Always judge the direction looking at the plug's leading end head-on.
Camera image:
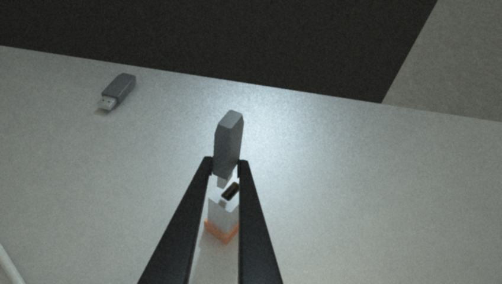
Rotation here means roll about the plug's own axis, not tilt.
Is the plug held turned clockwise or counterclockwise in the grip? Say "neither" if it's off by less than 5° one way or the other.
Counterclockwise
